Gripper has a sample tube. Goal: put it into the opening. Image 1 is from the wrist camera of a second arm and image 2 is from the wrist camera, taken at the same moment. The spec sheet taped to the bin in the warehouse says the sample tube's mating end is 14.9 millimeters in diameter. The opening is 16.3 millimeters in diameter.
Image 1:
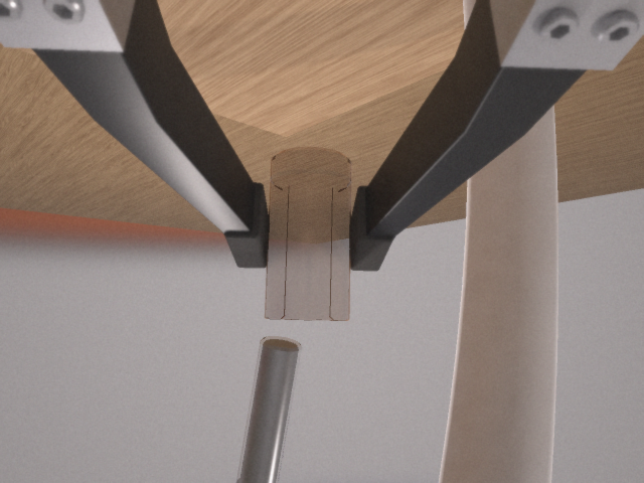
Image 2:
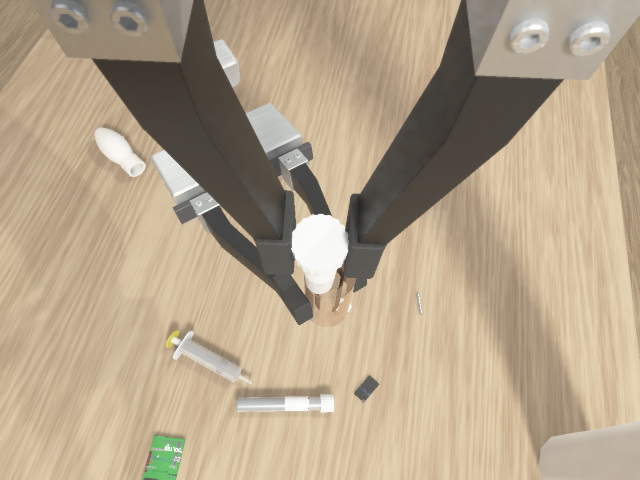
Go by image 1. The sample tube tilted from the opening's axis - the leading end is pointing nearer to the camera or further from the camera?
nearer

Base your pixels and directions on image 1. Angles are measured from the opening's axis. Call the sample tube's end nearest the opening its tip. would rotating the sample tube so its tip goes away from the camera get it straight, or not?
yes

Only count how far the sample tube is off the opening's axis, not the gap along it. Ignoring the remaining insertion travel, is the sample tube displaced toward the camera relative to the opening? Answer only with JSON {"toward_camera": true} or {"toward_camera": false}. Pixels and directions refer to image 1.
{"toward_camera": false}

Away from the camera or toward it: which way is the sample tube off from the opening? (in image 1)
away

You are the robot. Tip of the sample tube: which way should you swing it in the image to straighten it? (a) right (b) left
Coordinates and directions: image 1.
b

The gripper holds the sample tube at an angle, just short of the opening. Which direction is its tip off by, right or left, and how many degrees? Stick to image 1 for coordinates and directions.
Right, 8 degrees
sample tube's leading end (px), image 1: [281, 341]
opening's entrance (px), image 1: [307, 319]
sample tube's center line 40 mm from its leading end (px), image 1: [262, 452]
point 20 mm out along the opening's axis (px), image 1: [305, 379]
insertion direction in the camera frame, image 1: [0.02, -0.99, 0.16]
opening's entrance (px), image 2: [330, 274]
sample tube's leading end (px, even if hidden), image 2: [319, 280]
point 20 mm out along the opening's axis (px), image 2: [331, 260]
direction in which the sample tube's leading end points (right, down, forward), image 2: [0.00, 0.20, 0.98]
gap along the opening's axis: 8 mm
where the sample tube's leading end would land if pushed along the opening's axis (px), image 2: [319, 285]
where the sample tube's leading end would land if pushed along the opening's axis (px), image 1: [282, 319]

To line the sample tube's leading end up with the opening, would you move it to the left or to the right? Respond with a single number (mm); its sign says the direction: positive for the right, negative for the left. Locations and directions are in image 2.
6

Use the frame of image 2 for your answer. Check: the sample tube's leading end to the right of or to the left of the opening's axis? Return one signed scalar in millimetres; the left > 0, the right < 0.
6
